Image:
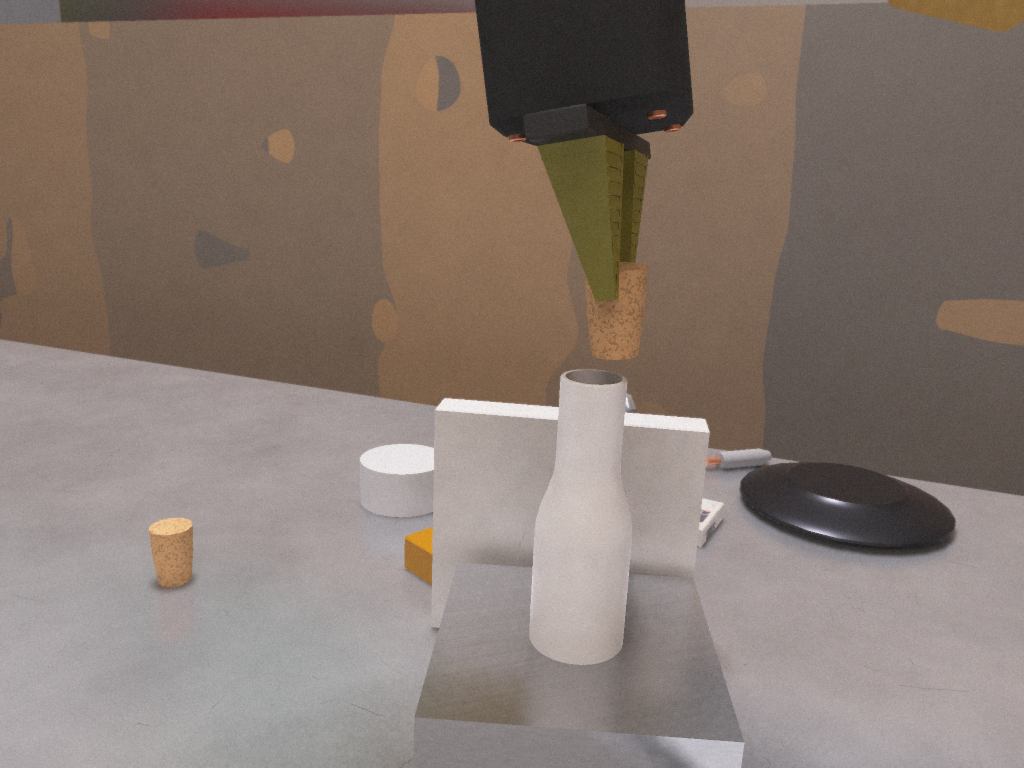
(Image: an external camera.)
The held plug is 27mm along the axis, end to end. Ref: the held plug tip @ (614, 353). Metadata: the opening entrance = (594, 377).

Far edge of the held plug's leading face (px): (614, 348)
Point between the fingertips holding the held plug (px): (614, 296)
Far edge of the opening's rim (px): (594, 370)
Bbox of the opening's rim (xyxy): [565, 370, 622, 384]
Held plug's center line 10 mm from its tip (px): (615, 321)
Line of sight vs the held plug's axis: 75°
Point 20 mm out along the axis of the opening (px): (598, 313)
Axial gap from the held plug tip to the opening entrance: 8 mm
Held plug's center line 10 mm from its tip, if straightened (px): (617, 321)
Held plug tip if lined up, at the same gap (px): (595, 351)
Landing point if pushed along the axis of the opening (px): (612, 379)
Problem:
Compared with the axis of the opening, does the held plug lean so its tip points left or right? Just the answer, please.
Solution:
Right
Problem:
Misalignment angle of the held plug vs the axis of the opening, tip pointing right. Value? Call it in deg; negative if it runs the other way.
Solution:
3
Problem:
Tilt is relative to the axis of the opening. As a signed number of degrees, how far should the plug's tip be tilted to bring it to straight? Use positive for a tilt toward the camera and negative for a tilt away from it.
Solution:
+2°
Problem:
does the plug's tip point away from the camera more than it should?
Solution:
yes
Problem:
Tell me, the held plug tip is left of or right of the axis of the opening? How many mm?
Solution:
Right, 6 mm
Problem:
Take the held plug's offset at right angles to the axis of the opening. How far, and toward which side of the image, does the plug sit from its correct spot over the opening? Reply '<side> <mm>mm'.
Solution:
right 6mm
